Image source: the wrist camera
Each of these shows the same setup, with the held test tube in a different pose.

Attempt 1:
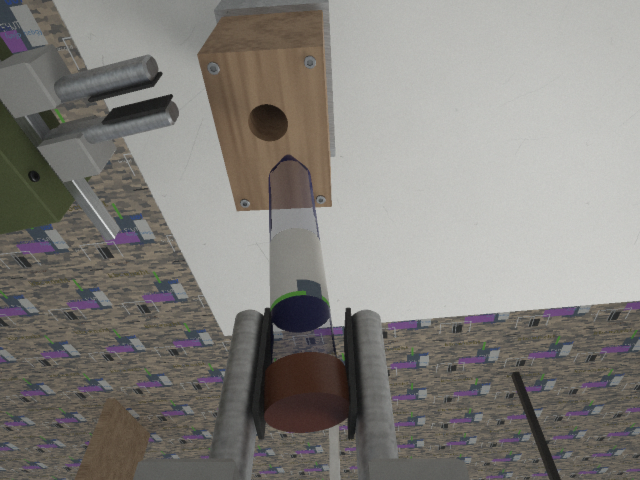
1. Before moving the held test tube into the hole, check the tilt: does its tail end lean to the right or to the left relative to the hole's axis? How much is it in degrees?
6° right
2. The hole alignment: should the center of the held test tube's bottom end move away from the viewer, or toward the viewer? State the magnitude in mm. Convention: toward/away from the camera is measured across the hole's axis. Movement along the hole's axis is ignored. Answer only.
5.4 mm toward
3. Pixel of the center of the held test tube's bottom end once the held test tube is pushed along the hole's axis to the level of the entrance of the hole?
(290, 138)

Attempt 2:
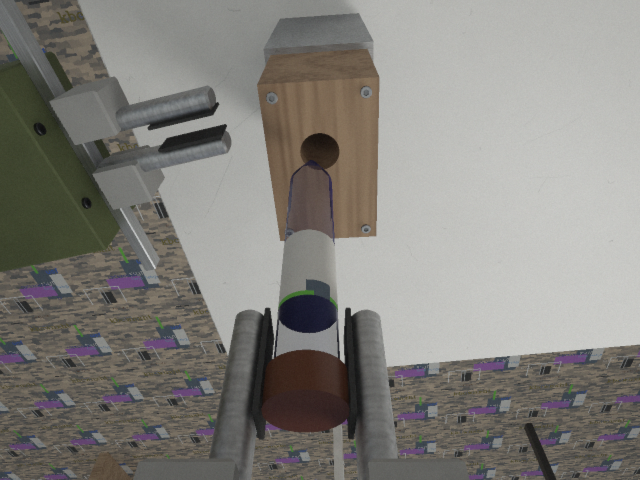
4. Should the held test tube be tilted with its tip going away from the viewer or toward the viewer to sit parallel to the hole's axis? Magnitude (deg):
5° away
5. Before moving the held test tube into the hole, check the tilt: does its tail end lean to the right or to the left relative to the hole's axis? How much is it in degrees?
1° right
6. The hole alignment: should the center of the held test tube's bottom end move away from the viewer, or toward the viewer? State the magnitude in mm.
1.3 mm toward
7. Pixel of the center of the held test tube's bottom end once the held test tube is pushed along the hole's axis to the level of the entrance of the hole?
(311, 154)
